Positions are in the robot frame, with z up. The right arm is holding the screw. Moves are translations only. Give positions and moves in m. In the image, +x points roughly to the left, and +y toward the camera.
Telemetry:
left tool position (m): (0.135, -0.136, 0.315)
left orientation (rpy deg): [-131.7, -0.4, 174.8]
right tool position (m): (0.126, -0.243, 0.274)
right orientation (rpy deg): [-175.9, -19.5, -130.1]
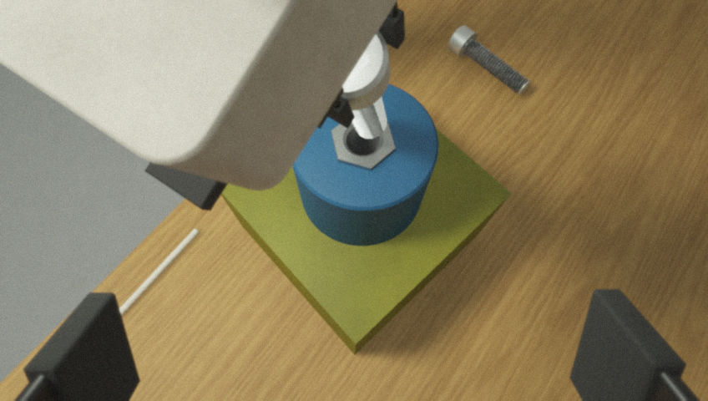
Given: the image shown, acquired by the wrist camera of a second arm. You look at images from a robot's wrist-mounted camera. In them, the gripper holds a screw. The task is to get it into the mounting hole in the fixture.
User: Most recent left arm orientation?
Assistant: [-131.7, -0.4, 174.8]
